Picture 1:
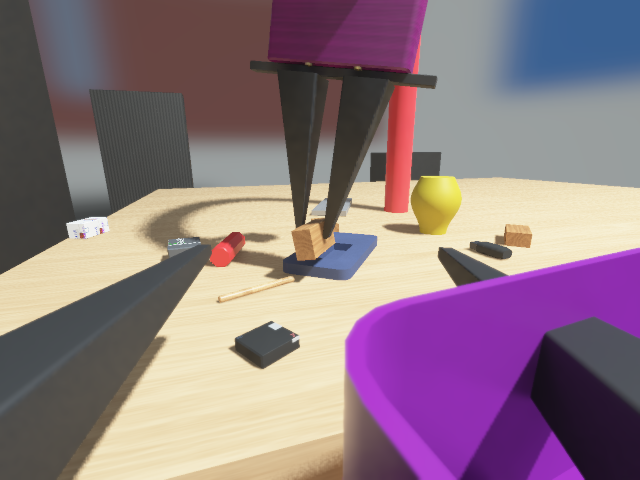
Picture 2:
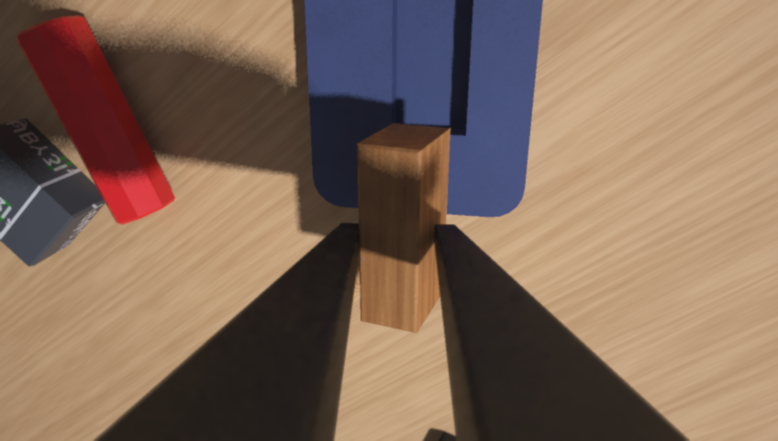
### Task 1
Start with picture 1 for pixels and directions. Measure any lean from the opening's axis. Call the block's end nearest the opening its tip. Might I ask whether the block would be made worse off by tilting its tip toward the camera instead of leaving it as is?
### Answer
Yes

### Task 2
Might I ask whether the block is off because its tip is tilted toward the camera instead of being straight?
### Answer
Yes

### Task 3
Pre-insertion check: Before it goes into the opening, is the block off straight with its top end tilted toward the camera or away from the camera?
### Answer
Its top end is tilted 3° away from the camera.

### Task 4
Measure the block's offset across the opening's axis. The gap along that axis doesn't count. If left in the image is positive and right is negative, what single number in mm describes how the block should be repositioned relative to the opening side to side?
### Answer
-15.0 mm

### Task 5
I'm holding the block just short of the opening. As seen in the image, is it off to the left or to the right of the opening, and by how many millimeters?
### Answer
To the left, 15.0 mm

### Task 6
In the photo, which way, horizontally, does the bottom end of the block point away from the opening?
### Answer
Right

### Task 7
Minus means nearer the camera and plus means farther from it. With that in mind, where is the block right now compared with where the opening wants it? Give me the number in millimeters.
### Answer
-40.3 mm

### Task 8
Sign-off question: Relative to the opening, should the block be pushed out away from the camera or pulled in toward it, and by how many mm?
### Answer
Out away from the camera, 40.3 mm

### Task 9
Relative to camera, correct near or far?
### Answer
Far
